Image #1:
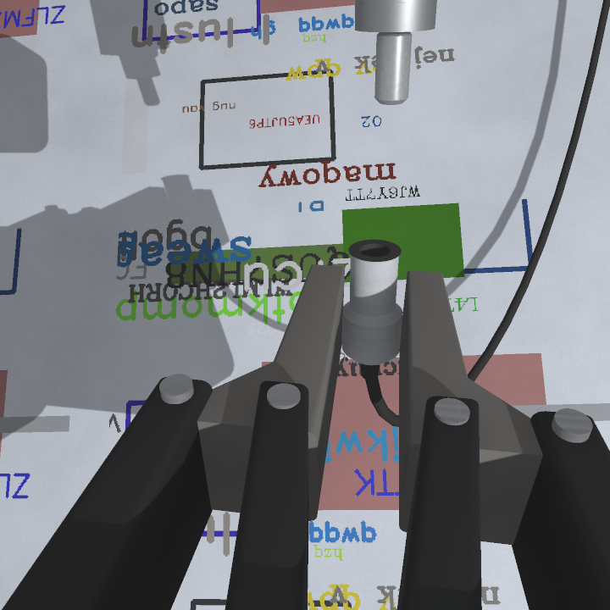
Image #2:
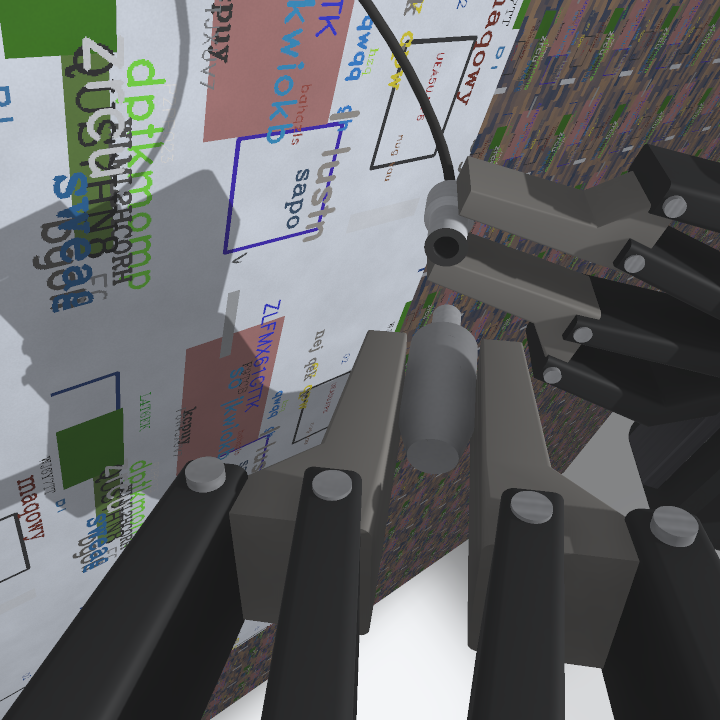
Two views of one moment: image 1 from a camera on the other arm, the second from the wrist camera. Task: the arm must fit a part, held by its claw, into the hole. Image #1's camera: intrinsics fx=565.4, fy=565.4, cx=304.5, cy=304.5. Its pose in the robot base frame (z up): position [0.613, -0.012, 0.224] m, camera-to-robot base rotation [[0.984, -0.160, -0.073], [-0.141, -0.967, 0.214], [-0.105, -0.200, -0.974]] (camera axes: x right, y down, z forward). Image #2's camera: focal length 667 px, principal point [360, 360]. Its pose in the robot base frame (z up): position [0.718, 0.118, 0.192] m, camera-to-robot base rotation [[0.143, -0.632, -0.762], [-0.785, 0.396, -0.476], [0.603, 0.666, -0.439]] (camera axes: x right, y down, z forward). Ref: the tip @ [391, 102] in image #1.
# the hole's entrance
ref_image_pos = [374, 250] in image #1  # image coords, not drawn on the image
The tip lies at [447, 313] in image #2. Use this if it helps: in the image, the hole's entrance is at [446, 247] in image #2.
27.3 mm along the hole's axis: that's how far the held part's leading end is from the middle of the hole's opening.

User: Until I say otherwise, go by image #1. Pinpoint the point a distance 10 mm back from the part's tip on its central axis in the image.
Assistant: [394, 36]
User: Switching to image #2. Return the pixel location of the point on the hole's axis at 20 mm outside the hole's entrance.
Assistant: [441, 297]
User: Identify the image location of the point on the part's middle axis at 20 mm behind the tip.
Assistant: [440, 380]
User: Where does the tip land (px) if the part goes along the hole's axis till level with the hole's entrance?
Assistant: [453, 243]
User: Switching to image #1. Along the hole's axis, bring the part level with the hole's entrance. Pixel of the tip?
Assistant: [383, 252]
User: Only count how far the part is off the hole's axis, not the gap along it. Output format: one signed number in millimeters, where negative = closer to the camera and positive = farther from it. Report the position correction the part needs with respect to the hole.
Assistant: 1.0
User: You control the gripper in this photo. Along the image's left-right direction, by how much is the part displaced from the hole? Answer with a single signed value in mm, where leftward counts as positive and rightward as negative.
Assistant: -1.7 mm
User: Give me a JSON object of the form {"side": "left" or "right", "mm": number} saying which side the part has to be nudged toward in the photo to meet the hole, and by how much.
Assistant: {"side": "left", "mm": 1.7}
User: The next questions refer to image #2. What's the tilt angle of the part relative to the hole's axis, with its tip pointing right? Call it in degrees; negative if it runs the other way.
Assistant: 1
